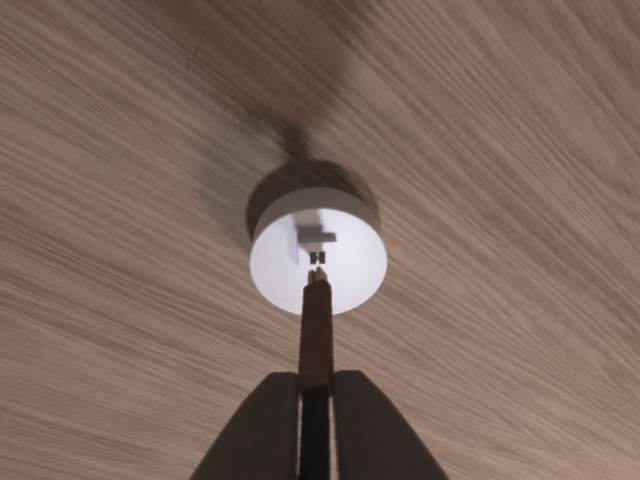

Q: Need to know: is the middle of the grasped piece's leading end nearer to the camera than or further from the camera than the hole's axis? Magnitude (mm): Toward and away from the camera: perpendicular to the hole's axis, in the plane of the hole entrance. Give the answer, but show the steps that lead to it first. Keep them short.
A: Tip at (317, 271), hole at (317, 258)
Gap along the axis ≈ 5.3 mm
Pushed straight in, it lands at (317, 262)
Its miss has a component of 4.5 px further from the camera
Scale that way ≈ 2.22 px/mm
Offset = 4.5 / 2.22 = 2.0 mm
Final answer: further, 2.0 mm
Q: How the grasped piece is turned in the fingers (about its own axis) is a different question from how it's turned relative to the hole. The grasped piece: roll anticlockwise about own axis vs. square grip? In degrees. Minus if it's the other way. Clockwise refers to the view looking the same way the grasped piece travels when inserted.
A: 31
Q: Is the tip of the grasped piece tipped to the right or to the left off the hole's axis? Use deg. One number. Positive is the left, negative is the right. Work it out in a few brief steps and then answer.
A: Tip at (317, 271)
50 mm back along its center line: (315, 409)
If it were straight, that would be at (322, 407)
The difference has a component of 7.2 px to the left
At about 4.26 px/mm, that's 7.2 / 4.26 = 1.7 mm
Its rear end leans asin(1.7 / 50) = 2° that way, so its tip points to the right
Final answer: -2
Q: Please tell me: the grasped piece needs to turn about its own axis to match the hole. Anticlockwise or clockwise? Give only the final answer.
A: clockwise
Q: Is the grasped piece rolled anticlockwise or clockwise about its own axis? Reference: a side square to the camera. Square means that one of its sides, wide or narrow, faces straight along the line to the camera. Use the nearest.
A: anticlockwise
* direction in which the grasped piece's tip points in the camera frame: [0.01, -0.57, 0.82]
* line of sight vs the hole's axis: 37°
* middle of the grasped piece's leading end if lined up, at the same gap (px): (318, 267)
